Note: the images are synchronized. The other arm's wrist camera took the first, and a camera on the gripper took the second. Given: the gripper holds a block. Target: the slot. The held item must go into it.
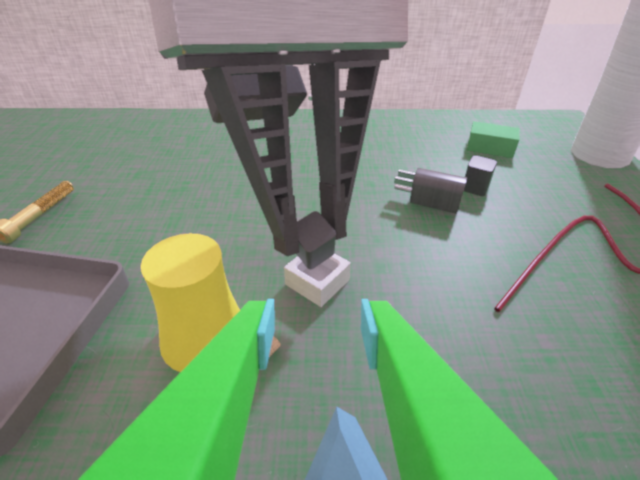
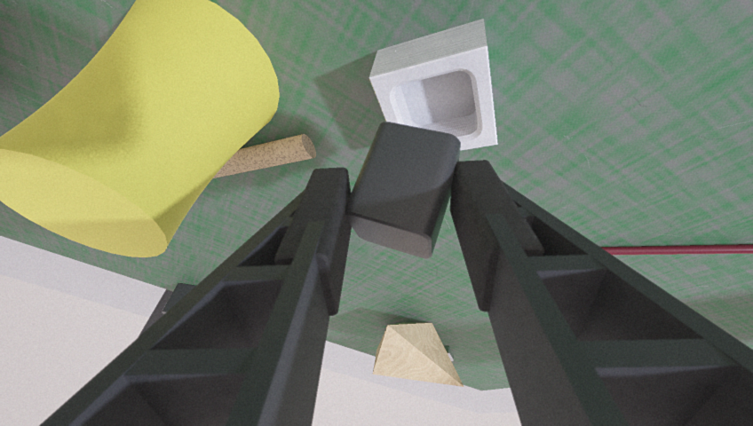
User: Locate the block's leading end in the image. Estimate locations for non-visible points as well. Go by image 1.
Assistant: (313, 250)
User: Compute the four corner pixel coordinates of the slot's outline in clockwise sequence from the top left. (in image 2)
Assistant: (390, 89), (469, 70), (479, 135), (411, 147)
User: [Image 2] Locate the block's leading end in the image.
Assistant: (420, 150)
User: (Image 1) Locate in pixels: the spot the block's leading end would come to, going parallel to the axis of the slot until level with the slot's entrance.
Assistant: (313, 267)
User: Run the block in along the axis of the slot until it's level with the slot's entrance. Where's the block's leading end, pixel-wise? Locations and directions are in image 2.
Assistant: (423, 115)
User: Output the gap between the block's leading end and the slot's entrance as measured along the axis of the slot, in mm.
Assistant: 16.9 mm
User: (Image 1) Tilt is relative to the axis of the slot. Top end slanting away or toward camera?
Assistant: toward
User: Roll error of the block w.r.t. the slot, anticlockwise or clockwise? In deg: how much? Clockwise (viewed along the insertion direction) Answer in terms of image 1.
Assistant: clockwise, 15 degrees
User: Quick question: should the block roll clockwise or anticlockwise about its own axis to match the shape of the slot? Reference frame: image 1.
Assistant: anticlockwise
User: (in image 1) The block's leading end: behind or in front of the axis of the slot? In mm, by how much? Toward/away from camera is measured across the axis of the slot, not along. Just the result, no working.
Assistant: in front, 3.0 mm
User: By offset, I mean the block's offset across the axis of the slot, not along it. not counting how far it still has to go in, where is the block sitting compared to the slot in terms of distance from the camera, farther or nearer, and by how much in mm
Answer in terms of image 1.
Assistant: nearer, 3.0 mm
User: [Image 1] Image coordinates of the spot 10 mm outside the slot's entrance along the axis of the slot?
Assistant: (317, 254)
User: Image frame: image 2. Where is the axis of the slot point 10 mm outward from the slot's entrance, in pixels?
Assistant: (435, 133)
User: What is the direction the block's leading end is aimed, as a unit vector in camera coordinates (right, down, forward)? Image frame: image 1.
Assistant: [0.02, 0.47, 0.88]
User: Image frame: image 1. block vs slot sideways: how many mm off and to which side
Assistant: 2.9 mm, left
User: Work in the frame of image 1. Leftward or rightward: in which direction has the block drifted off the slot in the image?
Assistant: Leftward
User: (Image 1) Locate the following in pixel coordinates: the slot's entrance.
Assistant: (317, 264)
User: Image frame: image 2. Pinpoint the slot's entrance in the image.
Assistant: (436, 113)
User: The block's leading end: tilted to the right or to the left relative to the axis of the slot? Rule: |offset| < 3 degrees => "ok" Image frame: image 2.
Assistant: right
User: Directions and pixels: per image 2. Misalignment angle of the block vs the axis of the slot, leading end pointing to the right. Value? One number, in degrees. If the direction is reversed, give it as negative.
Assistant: 13
